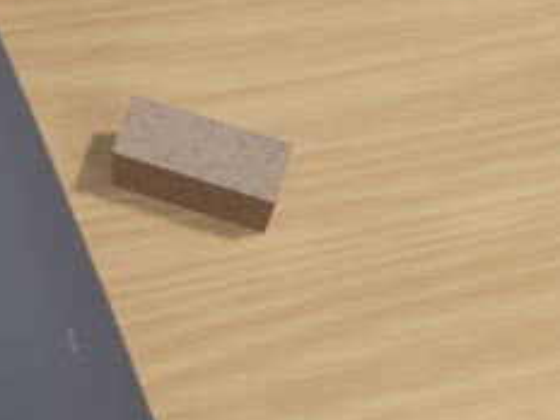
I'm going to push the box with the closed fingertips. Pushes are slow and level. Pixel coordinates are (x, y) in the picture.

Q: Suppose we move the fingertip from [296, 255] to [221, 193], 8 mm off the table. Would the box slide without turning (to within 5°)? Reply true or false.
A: true

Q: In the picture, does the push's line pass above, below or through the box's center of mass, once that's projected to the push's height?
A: Through it

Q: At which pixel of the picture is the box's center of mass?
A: [200, 165]

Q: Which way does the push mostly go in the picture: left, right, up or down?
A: left
